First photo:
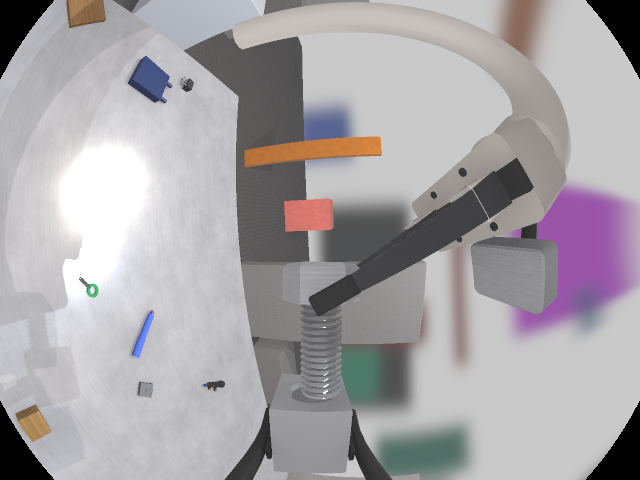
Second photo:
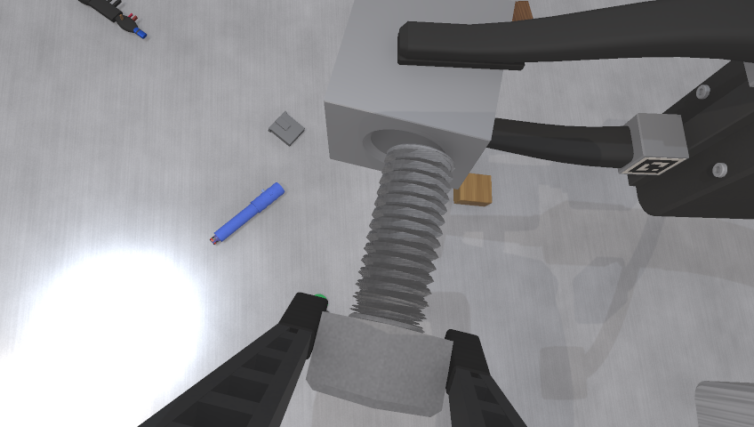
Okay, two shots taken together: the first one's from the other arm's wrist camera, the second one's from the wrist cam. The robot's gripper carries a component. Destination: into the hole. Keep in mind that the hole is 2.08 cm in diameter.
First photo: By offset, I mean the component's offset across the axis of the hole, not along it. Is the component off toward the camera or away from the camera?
toward the camera
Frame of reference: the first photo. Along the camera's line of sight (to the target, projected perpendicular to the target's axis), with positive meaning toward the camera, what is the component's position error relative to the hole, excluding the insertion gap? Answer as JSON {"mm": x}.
{"mm": 4.8}
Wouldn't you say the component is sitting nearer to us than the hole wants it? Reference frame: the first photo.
Yes
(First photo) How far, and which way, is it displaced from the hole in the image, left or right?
4.4 mm right
